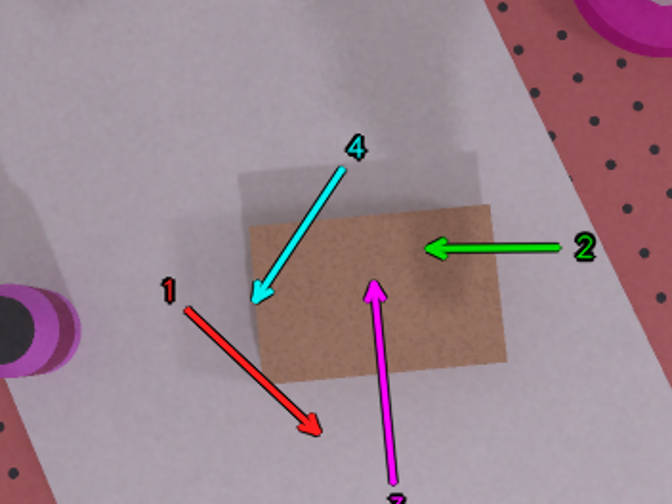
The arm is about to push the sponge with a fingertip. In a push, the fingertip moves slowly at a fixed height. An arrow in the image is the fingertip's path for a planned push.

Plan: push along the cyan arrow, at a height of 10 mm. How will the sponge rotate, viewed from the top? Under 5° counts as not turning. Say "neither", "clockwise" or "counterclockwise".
counterclockwise
